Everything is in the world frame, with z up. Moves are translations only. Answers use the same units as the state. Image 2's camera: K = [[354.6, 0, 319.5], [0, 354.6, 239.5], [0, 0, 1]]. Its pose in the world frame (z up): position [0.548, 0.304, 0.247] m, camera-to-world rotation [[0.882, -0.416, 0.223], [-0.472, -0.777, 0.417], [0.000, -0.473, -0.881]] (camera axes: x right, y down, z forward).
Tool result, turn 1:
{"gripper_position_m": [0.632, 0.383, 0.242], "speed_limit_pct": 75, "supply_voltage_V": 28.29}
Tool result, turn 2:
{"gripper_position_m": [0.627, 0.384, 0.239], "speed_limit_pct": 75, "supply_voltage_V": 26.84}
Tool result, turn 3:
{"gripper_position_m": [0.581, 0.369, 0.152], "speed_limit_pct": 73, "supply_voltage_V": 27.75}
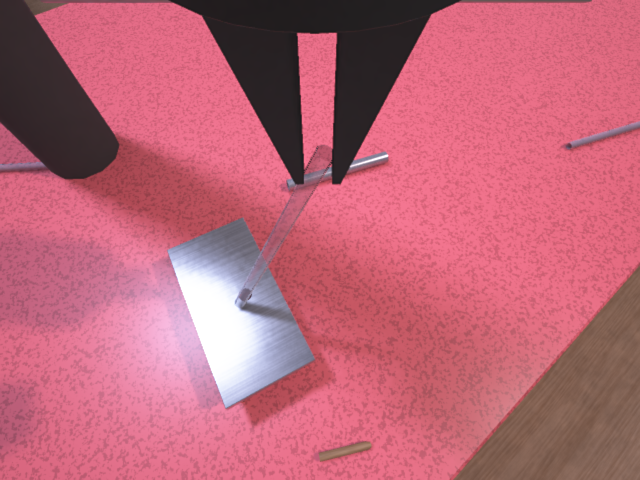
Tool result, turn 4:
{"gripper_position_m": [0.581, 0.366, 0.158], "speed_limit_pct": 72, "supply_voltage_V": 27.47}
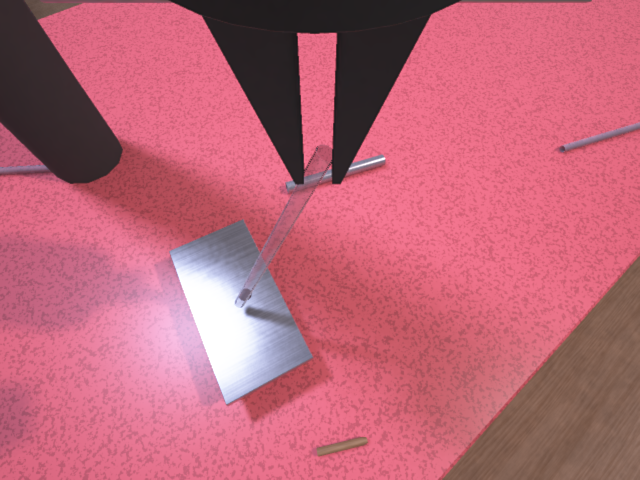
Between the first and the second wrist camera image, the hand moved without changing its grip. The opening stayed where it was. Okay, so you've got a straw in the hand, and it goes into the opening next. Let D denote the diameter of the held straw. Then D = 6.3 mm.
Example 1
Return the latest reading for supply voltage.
27.47 V
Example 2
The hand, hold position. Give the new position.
[0.581, 0.366, 0.158]
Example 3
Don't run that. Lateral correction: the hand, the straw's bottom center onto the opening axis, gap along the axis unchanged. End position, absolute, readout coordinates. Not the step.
[0.586, 0.373, 0.158]
